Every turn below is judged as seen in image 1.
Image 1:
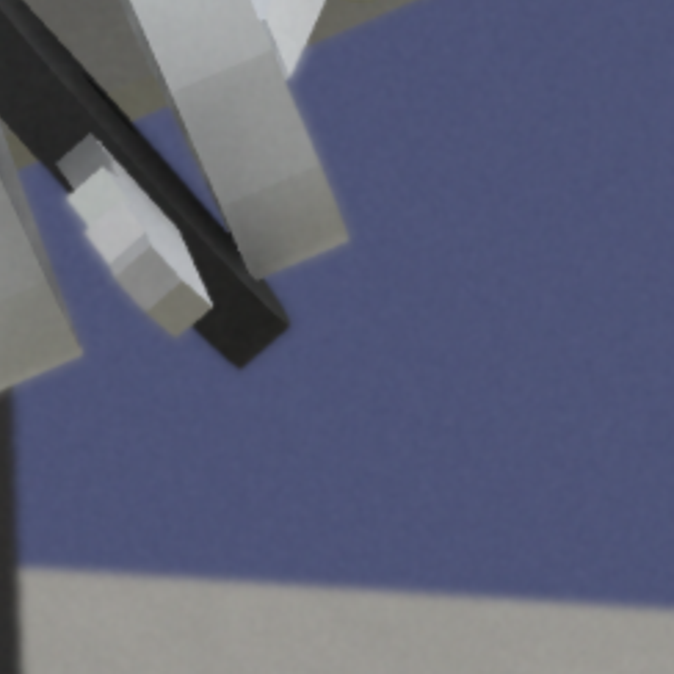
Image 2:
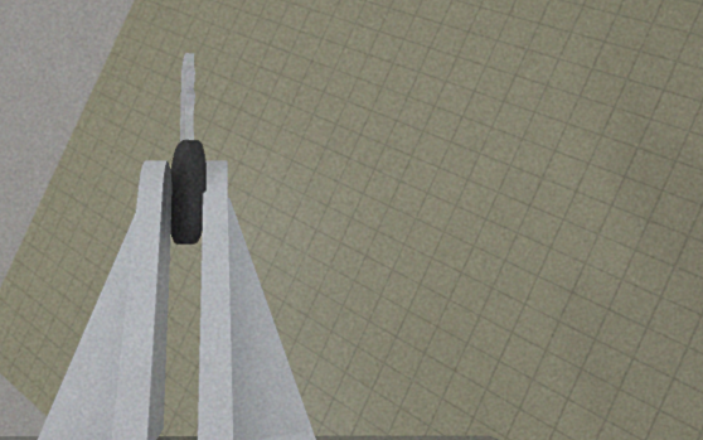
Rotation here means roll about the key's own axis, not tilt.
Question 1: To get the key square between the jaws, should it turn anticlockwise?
no
